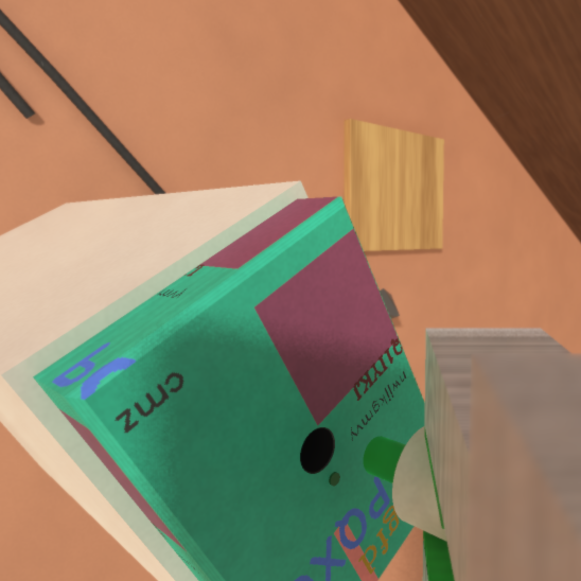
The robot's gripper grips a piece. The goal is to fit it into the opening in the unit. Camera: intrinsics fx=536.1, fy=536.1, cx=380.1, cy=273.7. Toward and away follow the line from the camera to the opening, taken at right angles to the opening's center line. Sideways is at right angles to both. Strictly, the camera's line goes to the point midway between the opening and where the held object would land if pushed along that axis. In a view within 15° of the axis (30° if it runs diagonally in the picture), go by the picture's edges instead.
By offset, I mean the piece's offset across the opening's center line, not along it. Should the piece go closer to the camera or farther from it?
Closer
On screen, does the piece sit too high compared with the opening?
Yes
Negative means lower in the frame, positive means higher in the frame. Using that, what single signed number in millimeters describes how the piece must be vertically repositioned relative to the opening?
-2.5 mm
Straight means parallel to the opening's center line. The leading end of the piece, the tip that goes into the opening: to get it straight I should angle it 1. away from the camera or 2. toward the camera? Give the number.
1
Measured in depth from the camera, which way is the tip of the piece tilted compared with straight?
Toward the camera
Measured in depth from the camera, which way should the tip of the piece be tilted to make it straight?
Away from the camera
